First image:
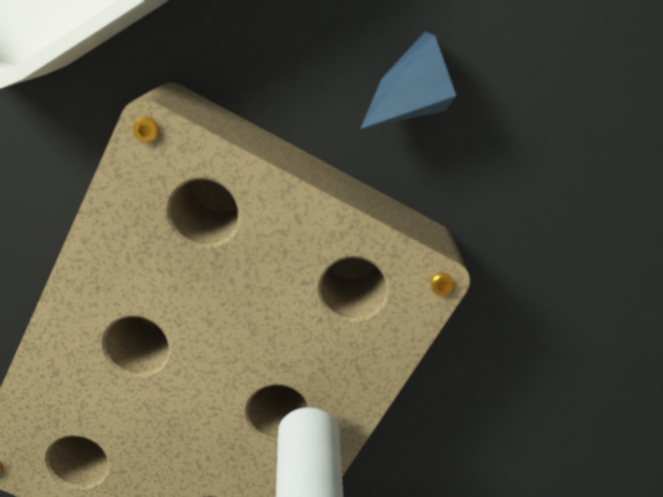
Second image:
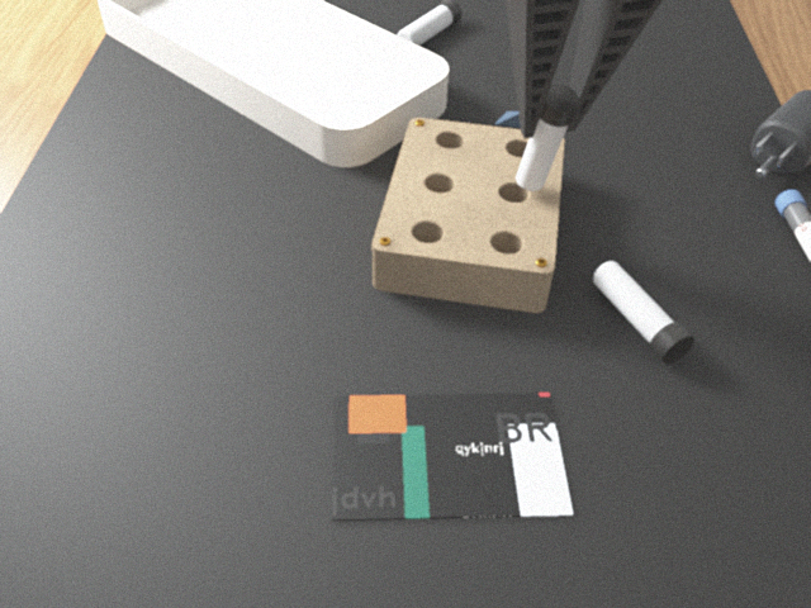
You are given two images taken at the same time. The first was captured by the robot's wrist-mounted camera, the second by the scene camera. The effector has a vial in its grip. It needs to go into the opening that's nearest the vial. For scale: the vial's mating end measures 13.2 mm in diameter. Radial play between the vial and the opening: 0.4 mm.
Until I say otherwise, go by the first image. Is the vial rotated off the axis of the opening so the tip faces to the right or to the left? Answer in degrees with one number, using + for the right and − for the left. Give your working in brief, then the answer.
Tip at x=308, y=427
10 mm back along its center line: x=309, y=462
If it were straight, that would be at x=306, y=455
The difference has a component of 3.4 px to the right
At about 4.83 px/mm, that's 3.4 / 4.83 = 0.7 mm
Its tail end leans asin(0.7 / 10) = 4° that way, so its tip points to the left
Final answer: -4
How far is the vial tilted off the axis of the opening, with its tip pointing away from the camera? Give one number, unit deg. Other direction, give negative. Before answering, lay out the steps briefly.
If it were straight, the vial would be seen about 34° from end-on
It's seen about 45° from end-on
Its tail end leans 45 - 34 = 11° further from the camera, so its tip points nearer to the camera
Final answer: -11
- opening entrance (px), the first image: x=278, y=413
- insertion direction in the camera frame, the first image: [0.01, -0.35, 0.94]
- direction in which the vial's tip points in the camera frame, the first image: [-0.04, -0.52, 0.85]
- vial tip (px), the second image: x=530, y=181
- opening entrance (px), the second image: x=514, y=192
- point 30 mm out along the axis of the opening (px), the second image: x=522, y=138
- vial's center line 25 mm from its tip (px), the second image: x=544, y=142
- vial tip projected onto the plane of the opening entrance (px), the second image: x=528, y=189
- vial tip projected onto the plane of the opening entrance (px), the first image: x=309, y=414
